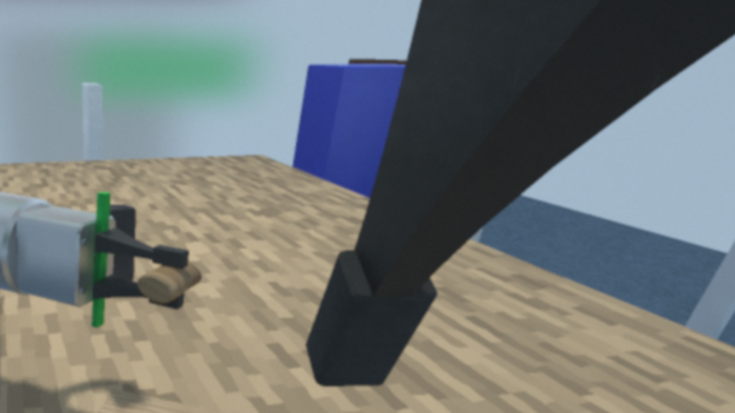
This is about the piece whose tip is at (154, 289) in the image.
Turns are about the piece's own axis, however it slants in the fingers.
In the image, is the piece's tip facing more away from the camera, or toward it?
toward
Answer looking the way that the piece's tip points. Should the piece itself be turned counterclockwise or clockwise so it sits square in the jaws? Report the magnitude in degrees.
13 degrees clockwise
